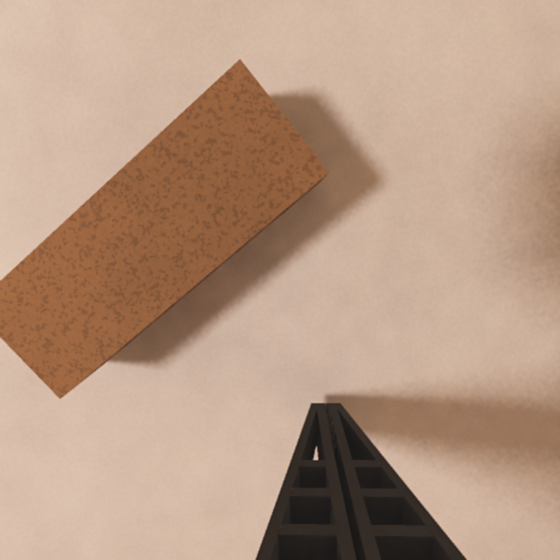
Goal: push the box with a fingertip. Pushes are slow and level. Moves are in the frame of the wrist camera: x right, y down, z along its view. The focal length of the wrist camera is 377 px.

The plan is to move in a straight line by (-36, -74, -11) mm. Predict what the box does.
It slides, and turns counterclockwise by about 45° (seen from above).

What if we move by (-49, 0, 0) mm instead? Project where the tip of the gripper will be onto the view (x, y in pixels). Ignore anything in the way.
(153, 419)

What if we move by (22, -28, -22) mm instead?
(433, 333)
